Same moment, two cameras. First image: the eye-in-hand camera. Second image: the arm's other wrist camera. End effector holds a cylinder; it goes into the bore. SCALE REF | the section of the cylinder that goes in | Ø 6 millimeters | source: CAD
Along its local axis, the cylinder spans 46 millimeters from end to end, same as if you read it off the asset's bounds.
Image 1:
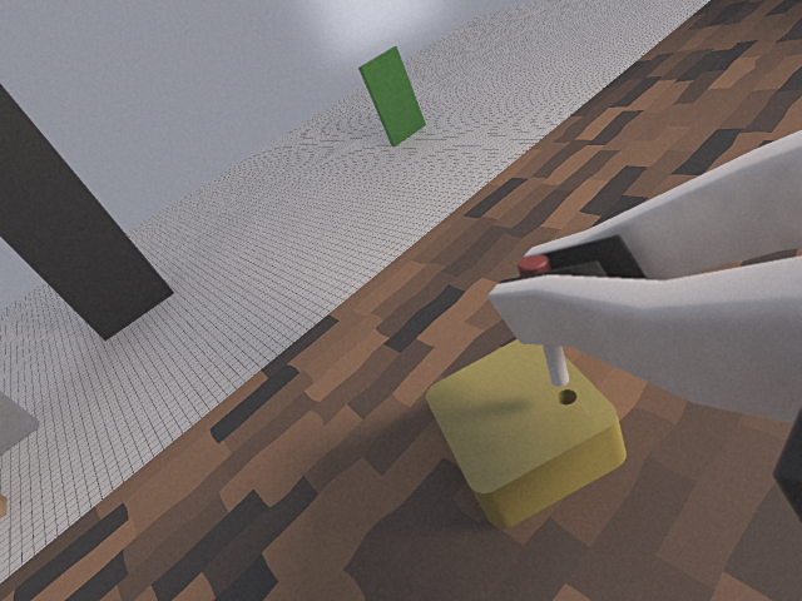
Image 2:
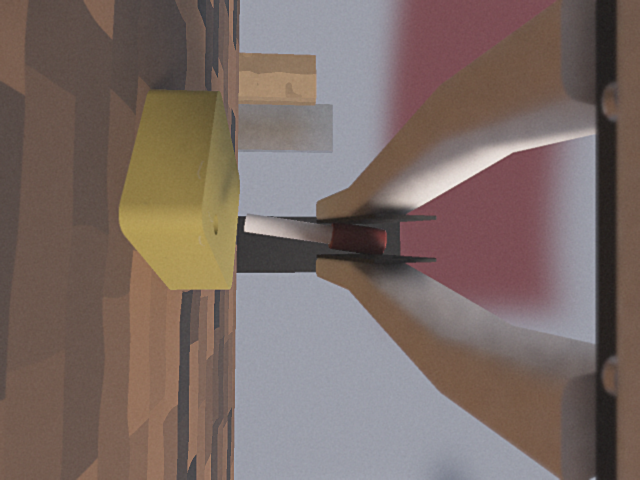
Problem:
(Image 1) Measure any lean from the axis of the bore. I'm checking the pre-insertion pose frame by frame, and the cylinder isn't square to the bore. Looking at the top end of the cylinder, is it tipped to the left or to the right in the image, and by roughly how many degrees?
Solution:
To the right, about 3°

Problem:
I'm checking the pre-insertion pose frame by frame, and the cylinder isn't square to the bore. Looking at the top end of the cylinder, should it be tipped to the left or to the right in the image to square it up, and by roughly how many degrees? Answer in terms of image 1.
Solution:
To the left, about 3°

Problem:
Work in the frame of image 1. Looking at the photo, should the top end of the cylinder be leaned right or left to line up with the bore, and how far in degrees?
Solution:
Left, 3°

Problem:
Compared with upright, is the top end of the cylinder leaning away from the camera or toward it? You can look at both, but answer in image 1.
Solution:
away
